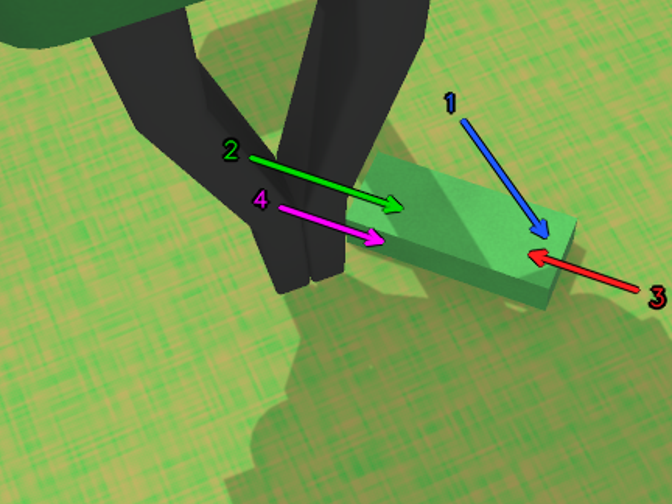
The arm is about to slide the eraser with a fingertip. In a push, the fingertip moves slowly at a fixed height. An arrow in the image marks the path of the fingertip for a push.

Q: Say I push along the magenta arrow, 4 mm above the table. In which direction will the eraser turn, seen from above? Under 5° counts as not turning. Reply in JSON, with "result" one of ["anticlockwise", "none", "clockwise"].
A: {"result": "anticlockwise"}
